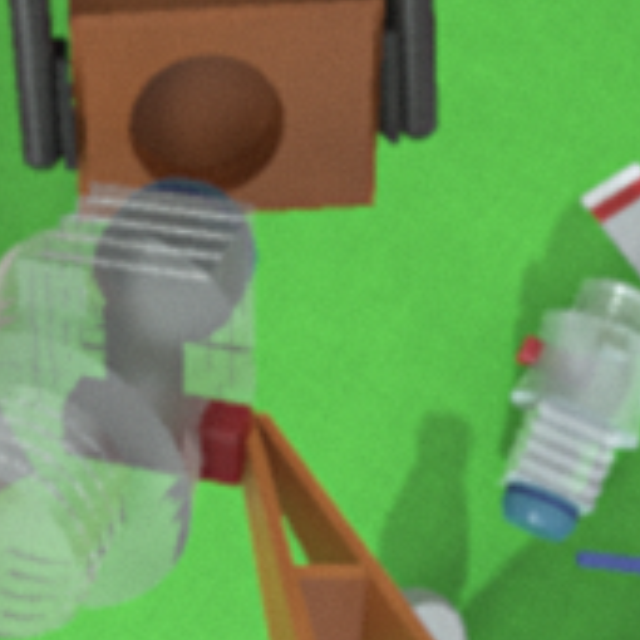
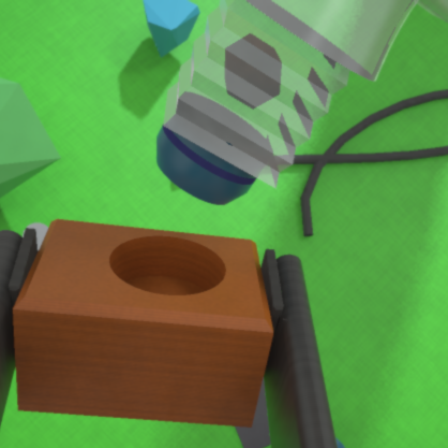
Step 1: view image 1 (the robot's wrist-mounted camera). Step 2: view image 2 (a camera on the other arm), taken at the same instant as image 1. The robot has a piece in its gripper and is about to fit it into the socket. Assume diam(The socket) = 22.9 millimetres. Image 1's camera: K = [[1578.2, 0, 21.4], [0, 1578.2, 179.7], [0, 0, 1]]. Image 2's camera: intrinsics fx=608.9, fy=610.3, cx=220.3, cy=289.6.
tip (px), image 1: [193, 233]
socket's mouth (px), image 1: [206, 126]
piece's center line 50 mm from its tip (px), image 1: [65, 427]
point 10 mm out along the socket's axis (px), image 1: [214, 156]
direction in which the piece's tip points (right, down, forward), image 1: [0.39, -0.42, 0.82]
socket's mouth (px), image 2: [168, 263]
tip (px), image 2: [193, 179]
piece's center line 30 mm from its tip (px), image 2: [277, 40]
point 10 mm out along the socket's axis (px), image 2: [173, 217]
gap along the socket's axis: 14.0 mm
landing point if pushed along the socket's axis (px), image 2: [185, 241]
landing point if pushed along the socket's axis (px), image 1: [184, 188]
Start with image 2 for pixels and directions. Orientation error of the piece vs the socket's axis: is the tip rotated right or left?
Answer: left
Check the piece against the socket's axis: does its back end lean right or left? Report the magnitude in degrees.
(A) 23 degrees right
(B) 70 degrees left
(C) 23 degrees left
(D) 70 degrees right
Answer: A
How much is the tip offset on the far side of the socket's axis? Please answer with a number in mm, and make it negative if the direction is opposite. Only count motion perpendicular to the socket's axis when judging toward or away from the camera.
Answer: 10.1
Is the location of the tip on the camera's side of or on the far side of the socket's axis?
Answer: far side
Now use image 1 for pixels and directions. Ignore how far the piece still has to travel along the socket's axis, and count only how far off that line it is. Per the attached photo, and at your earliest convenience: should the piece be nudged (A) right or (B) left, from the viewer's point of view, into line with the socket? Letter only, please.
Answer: A
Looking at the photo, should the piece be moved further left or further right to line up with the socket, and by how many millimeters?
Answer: Further right, 5.2 mm
